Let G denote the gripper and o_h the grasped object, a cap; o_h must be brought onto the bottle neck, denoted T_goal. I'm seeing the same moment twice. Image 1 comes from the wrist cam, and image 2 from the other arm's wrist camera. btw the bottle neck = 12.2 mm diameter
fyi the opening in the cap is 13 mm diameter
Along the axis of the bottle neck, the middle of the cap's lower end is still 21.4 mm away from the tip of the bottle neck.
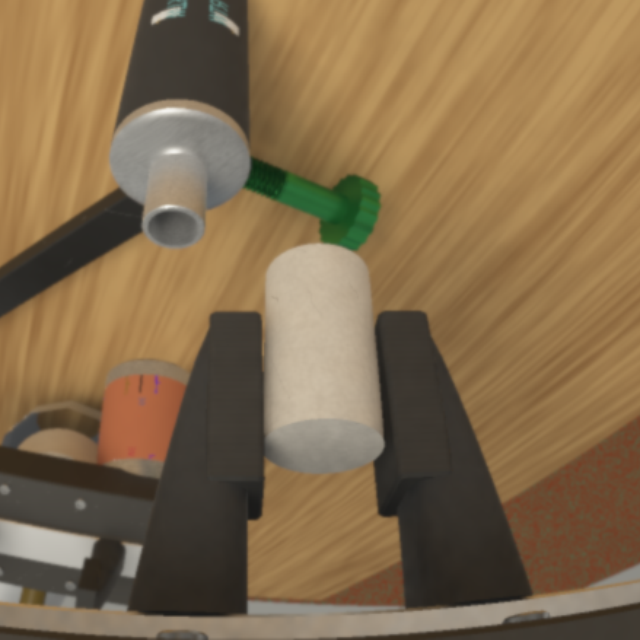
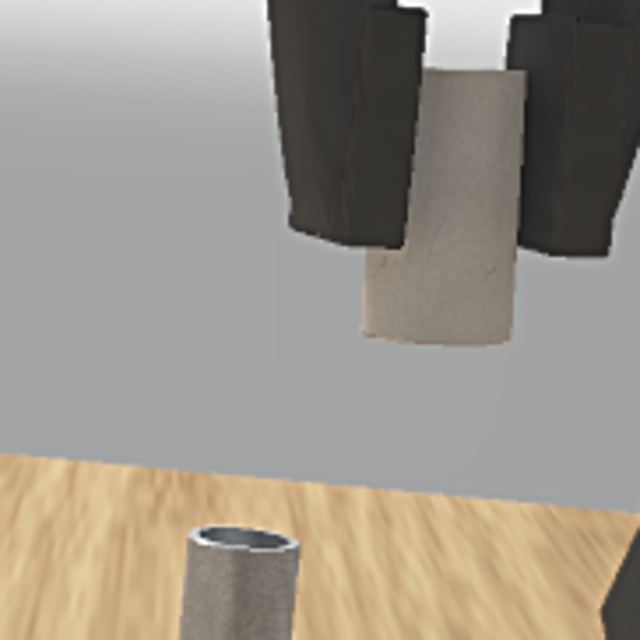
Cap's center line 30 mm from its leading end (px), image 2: [449, 72]
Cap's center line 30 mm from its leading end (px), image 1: [322, 445]
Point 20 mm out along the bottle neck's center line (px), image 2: [261, 356]
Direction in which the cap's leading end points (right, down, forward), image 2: [-0.02, 0.99, 0.11]
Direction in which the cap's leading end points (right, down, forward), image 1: [0.04, -0.77, 0.64]
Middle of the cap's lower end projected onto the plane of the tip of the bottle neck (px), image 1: [308, 186]
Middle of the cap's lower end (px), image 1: [317, 278]
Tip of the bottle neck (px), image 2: [244, 537]
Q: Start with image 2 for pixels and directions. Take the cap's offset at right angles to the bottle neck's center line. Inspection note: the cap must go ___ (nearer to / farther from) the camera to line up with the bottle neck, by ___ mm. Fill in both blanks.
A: Nearer to, 20.5 mm
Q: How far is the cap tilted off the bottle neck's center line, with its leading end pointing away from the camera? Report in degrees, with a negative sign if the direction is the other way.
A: -0.5
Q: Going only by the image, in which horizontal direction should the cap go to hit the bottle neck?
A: Leftward
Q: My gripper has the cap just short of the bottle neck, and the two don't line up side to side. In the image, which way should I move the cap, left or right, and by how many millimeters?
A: Left, 18.6 mm
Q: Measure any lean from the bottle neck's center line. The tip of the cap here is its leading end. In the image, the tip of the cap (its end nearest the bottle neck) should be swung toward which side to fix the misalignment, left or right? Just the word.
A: left
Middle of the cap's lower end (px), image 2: [435, 337]
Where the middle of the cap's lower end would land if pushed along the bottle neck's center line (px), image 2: [417, 521]
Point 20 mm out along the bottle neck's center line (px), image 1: [166, 311]
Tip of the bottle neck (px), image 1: [173, 228]
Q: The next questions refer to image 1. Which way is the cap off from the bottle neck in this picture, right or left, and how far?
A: Right, 25.3 mm
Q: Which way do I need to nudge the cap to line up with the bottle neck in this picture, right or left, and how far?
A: Left, 25.3 mm
